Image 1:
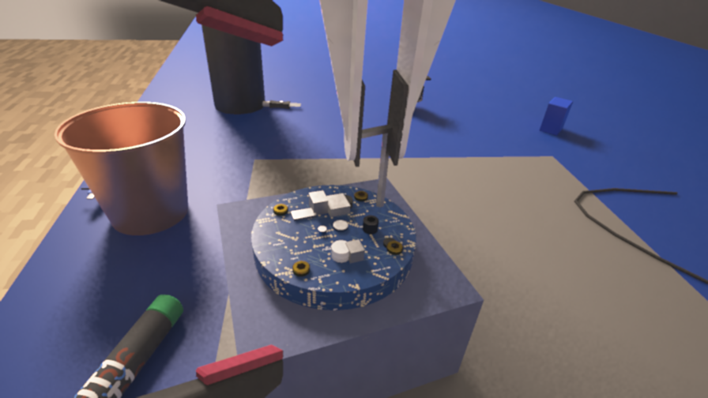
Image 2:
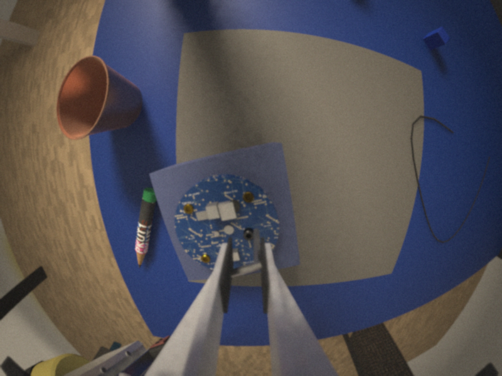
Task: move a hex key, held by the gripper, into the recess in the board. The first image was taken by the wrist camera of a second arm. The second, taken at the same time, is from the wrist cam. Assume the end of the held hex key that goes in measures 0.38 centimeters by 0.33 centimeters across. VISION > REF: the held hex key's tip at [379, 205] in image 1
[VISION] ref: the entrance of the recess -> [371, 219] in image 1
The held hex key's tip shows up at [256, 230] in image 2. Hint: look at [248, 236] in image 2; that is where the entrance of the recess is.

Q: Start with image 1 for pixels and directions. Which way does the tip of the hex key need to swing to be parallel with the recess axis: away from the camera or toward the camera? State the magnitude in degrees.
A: Away, 1.0 degrees
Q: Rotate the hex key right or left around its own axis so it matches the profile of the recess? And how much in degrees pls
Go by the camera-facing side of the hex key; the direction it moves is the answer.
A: Hard to tell from this view: probably between 31.0 degrees left and 12.0 degrees right. A closer look or another angle would help.
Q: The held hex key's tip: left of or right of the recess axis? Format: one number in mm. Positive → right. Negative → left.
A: 3.1
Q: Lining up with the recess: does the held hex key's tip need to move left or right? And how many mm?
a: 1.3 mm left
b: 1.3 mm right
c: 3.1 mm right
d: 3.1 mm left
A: d
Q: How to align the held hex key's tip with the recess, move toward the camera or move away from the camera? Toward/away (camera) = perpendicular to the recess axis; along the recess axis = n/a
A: Toward
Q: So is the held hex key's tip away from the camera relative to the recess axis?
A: Yes
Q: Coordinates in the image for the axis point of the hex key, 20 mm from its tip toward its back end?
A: [383, 165]
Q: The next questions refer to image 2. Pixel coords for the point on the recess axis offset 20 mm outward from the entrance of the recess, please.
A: [248, 253]
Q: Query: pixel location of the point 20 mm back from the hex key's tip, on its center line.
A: [256, 247]
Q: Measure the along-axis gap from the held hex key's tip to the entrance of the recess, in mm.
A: 3.3 mm
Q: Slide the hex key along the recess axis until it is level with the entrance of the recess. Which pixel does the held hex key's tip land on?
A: [256, 228]
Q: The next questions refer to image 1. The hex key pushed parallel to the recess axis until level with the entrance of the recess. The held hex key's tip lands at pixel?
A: [379, 211]
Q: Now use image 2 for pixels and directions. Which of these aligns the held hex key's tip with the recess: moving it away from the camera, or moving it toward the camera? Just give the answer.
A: Away
